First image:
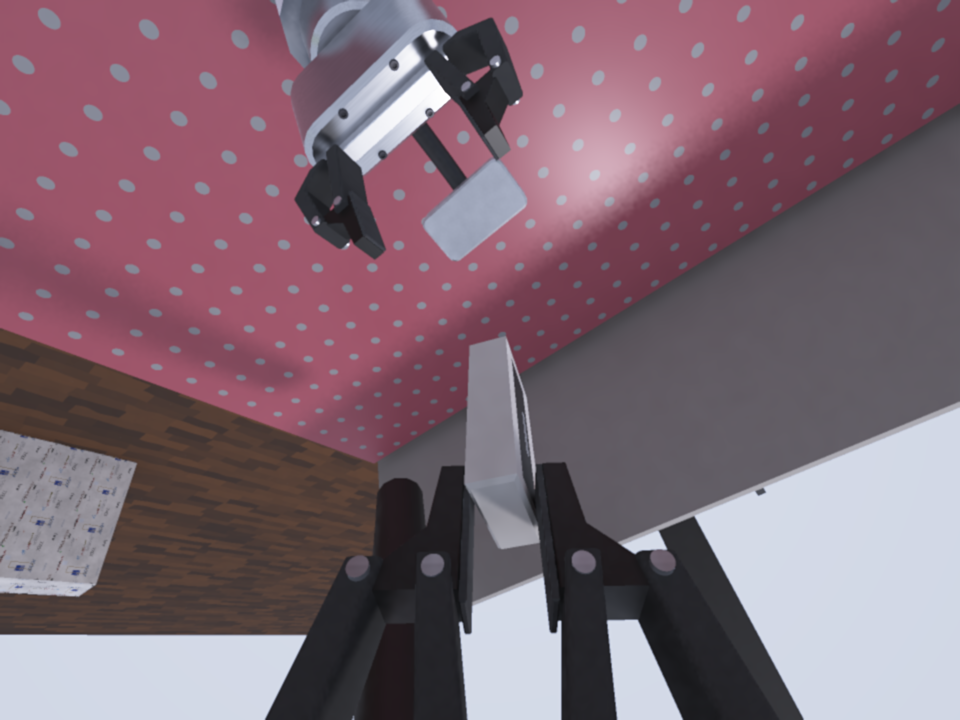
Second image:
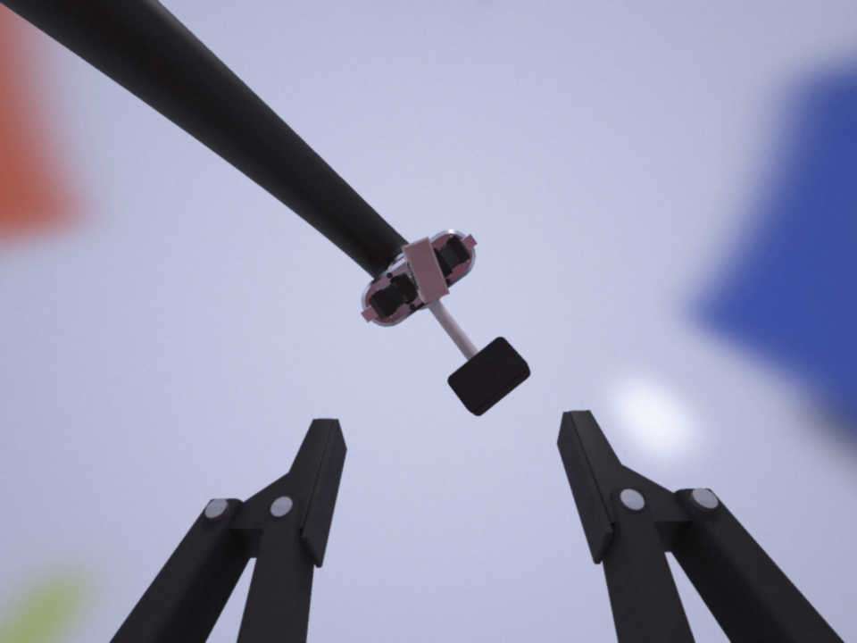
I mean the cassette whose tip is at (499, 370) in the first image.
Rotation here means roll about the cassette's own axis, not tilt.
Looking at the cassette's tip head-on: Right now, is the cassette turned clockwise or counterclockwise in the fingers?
clockwise
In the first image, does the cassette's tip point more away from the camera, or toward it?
away
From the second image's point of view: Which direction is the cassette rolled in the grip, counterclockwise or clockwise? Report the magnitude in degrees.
clockwise, 14°
